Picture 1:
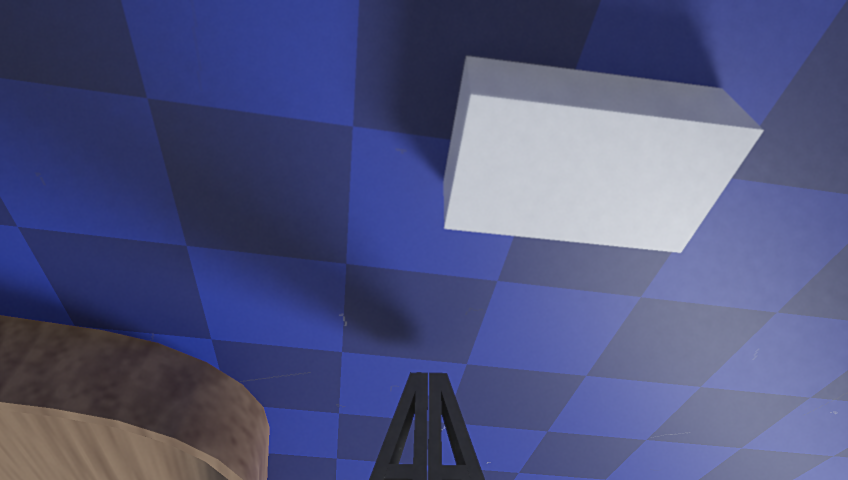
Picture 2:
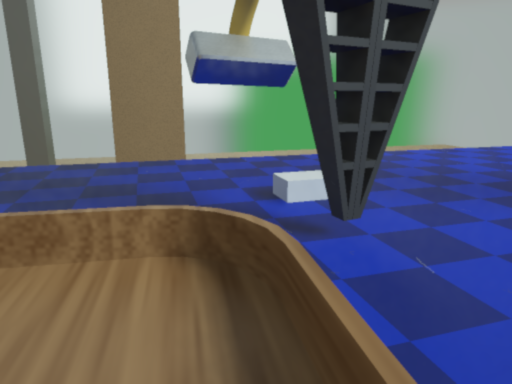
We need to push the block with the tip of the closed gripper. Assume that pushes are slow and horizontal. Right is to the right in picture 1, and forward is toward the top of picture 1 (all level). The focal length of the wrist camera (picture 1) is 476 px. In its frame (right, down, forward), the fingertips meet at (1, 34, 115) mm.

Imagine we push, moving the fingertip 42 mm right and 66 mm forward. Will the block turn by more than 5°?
Yes

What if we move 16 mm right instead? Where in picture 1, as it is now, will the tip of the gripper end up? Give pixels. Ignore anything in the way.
(493, 382)

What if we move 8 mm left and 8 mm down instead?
(396, 354)
